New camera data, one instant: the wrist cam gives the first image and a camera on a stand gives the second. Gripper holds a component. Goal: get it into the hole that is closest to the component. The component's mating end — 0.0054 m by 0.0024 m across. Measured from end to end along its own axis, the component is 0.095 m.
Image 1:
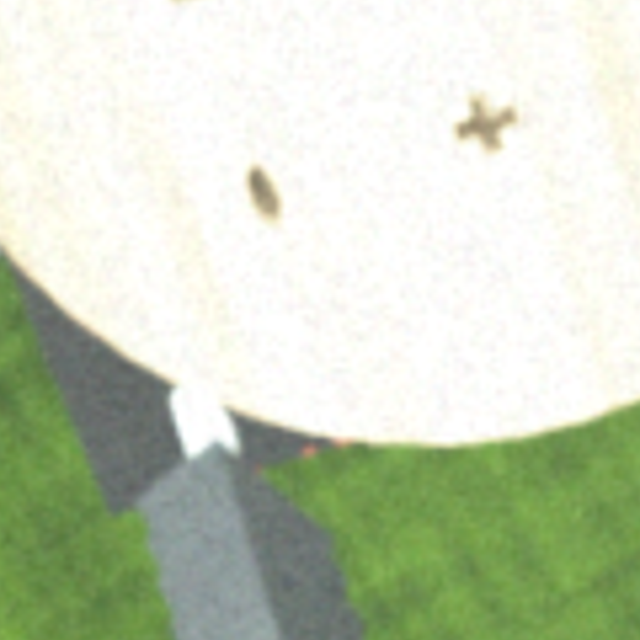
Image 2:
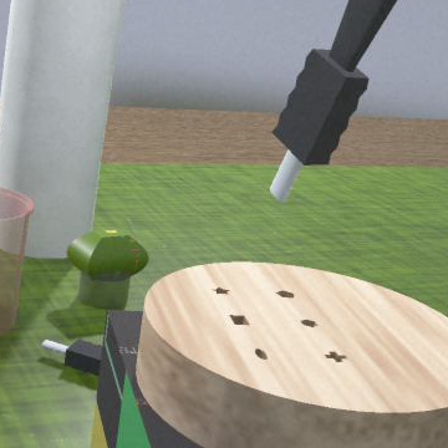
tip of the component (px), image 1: [201, 412]
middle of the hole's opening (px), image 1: [264, 197]
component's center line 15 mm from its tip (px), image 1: [240, 536]
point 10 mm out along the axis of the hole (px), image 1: [257, 232]
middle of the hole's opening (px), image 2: [261, 353]
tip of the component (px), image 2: [277, 195]
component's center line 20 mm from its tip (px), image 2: [312, 122]
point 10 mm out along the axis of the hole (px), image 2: [267, 315]
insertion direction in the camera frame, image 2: [-0.12, 0.97, 0.20]
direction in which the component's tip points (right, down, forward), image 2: [-0.30, 0.83, 0.47]
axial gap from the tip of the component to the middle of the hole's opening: 40.7 mm
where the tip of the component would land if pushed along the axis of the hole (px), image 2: [251, 359]
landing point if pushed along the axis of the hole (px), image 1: [239, 246]
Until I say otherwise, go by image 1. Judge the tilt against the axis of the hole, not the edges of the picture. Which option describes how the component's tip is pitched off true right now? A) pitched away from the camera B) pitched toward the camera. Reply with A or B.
B
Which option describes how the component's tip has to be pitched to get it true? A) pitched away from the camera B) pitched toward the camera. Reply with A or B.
A
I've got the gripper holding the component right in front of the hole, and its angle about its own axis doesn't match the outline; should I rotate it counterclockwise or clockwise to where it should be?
Rotate it 22.2° clockwise.
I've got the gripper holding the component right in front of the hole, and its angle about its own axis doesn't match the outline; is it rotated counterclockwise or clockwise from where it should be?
It's rotated 22.2° counterclockwise from where it should be.
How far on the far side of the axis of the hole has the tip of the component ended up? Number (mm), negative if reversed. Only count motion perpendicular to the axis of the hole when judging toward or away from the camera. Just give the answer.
+4.5
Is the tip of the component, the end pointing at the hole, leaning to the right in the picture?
No
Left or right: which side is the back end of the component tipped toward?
Right
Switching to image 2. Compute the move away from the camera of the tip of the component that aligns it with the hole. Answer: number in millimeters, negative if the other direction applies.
+4.1
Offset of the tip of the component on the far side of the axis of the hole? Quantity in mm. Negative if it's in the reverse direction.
-4.1
